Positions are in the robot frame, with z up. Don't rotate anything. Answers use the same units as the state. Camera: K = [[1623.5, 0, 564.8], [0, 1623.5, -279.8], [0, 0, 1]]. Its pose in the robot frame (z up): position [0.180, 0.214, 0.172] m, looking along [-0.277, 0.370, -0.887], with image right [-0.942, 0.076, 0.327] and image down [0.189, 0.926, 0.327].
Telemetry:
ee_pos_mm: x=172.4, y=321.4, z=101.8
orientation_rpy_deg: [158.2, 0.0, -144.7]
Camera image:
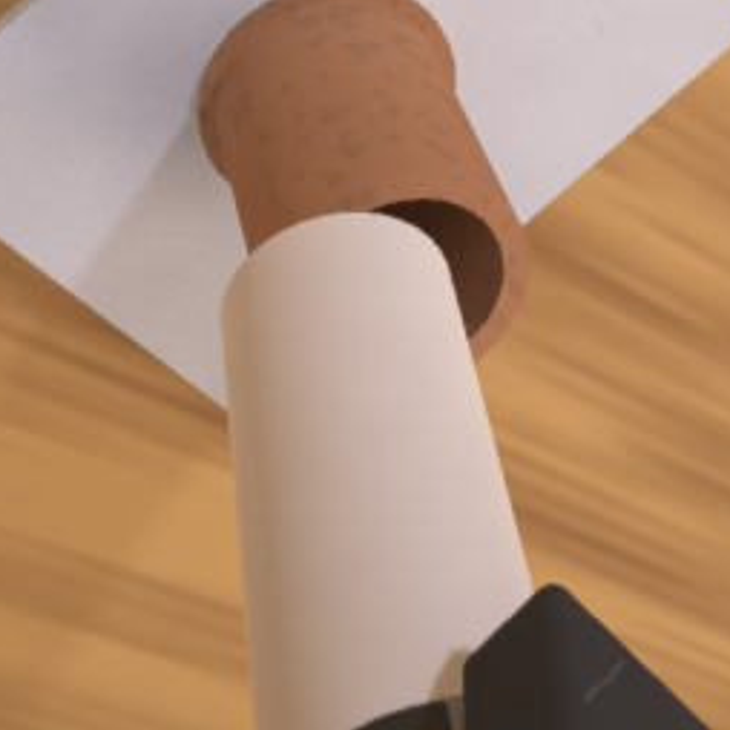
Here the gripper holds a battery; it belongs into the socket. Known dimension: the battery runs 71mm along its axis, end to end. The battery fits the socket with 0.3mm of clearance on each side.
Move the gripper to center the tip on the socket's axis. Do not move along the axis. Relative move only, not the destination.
x=-7.6, y=10.4, z=0.0

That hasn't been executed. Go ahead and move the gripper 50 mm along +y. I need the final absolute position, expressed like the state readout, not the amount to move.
x=172.4, y=371.4, z=101.8

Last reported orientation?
[158.2, 0.0, -144.7]
